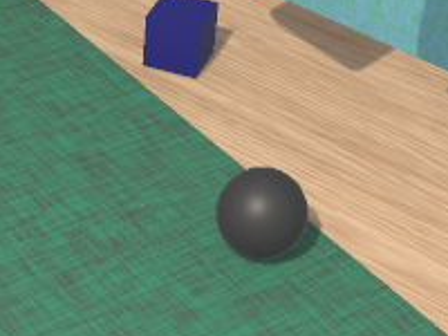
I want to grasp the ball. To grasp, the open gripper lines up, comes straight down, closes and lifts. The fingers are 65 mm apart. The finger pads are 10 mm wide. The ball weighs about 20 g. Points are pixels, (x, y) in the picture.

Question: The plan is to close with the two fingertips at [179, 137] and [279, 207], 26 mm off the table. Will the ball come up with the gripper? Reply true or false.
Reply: false
